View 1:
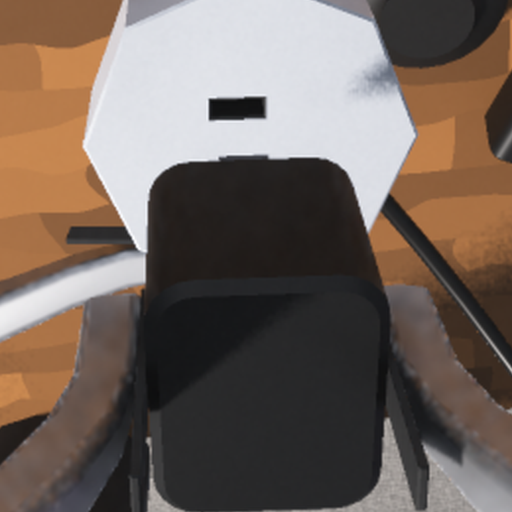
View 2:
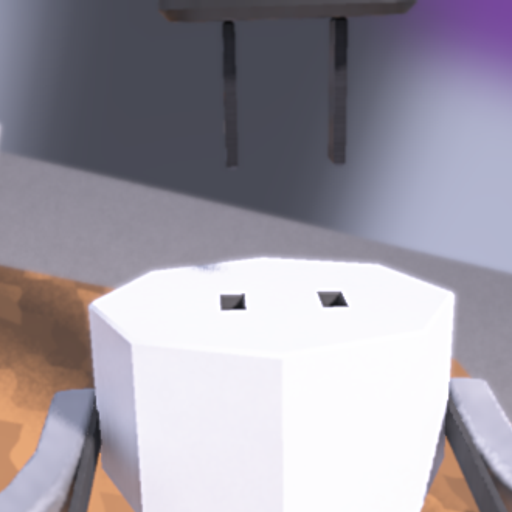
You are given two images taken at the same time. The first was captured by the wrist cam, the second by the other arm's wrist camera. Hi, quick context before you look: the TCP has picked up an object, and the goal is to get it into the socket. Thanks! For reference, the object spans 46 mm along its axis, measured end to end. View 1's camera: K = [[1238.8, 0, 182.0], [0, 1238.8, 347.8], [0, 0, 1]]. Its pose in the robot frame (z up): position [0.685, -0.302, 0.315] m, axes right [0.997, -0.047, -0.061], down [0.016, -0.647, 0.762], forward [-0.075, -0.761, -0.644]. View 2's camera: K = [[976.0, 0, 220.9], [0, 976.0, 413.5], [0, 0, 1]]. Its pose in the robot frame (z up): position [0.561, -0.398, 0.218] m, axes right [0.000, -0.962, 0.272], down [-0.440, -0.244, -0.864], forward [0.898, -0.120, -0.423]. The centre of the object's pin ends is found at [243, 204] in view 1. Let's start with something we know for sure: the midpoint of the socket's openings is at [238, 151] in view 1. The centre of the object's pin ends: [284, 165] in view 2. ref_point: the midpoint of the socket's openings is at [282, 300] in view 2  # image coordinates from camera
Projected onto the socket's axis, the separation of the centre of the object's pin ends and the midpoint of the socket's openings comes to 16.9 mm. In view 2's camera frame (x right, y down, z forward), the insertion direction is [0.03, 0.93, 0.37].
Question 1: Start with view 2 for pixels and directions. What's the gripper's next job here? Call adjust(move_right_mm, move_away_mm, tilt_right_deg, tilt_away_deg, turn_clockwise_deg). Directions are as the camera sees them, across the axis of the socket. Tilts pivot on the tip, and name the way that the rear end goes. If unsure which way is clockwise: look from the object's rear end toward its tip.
adjust(-0.3, 0.0, 0, 0, 0)
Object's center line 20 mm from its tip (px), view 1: [252, 279]
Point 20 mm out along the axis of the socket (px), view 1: [244, 213]
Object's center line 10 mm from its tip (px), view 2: [283, 78]
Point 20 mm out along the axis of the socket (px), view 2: [281, 138]
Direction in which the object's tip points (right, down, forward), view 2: [0.03, 0.93, 0.37]
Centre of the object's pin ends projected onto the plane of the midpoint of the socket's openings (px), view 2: [284, 300]
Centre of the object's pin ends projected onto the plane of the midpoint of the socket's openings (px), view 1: [238, 153]
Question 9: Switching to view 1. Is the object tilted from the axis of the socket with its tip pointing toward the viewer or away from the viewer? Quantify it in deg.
0°
